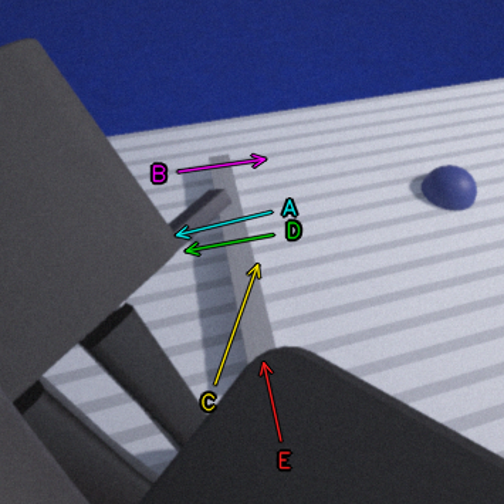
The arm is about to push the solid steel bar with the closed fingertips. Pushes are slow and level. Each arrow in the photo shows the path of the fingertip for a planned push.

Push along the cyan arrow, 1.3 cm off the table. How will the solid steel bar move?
It slides, and turns counterclockwise by about 40° (seen from above).

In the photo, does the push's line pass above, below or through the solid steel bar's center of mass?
Above it

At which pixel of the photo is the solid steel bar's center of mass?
[238, 250]

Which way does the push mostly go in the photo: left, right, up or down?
left
